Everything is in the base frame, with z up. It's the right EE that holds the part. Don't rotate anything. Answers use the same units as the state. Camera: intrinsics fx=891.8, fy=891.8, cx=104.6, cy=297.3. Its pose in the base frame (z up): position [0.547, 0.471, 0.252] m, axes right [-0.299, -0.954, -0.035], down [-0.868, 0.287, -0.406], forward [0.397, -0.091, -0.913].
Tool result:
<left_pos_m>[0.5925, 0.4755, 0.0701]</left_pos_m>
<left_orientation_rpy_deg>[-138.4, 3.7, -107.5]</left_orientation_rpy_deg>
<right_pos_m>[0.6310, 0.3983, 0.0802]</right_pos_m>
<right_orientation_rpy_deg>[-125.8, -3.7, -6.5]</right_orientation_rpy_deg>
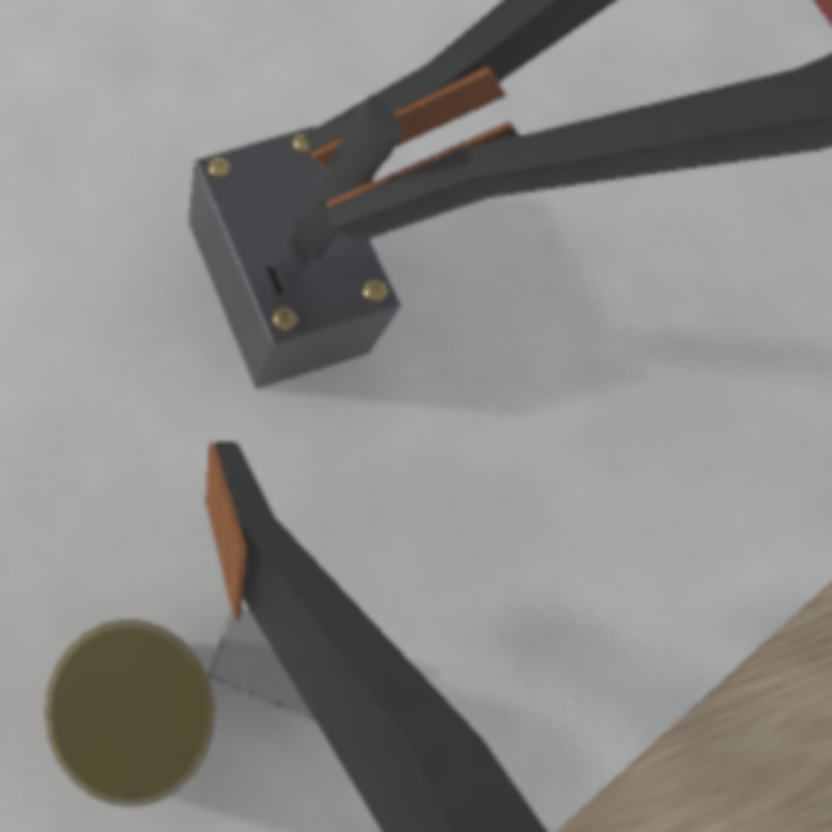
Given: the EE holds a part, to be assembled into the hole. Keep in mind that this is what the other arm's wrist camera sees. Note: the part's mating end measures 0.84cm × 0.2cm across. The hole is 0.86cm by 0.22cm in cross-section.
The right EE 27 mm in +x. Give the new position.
[0.6580, 0.3983, 0.0802]
